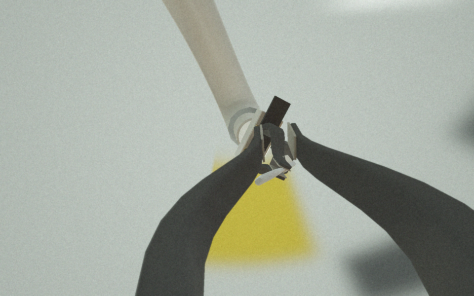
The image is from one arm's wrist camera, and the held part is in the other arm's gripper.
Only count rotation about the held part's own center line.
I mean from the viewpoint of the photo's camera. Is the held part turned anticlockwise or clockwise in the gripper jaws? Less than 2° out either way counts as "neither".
Clockwise

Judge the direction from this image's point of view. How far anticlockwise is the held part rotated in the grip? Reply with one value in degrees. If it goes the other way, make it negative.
-22.2
